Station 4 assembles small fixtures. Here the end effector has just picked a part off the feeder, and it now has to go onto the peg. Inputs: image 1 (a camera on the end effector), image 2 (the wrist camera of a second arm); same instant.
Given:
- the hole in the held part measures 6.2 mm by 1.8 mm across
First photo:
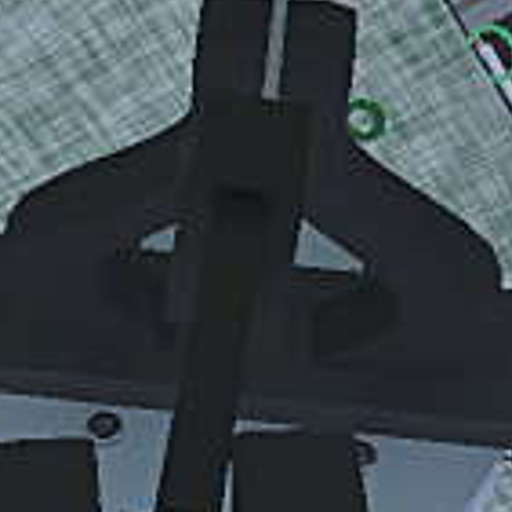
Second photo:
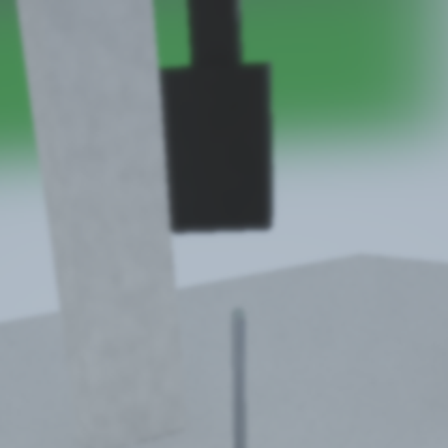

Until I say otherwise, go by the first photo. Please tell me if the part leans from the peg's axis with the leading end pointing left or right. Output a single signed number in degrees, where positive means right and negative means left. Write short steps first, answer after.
Leading end at (248,167)
30 mm back along its center line: (208,396)
If it were straight, that would be at (222,382)
The difference has a component of 12.0 px left
At about 14.05 px/mm, that's 12.0 / 14.05 = 0.9 mm
Its tail end leans asin(0.9 / 30) = 2° that way, so its leading end points right
Answer: 2
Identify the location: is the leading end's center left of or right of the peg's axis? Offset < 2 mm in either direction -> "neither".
neither
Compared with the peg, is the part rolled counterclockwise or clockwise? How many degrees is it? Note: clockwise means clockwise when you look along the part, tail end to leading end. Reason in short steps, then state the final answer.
Across its leading end, its midline runs from (193,157) to (304,176)
Matched to the peg, that would run from (193,160) to (304,173)
So it's rolled about 3° clockwise
Answer: clockwise, 3°
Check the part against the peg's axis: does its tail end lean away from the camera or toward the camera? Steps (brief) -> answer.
If it were straight, the part would be seen about 30° from end-on
It's seen about 33° from end-on
Its tail end leans 33 - 30 = 3° away from the camera, so its leading end points toward the camera
Answer: away
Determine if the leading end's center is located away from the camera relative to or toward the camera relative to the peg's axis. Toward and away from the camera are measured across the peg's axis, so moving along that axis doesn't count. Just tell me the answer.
toward
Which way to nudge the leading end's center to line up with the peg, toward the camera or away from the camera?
away
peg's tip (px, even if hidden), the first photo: (262,162)
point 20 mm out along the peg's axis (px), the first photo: (248,287)
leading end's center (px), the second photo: (225,221)
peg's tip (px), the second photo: (238,312)
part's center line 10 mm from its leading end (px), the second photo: (220,109)
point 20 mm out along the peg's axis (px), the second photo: (235,86)
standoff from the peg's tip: 8.1 mm
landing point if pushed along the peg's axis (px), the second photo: (226,305)
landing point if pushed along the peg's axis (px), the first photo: (254,120)
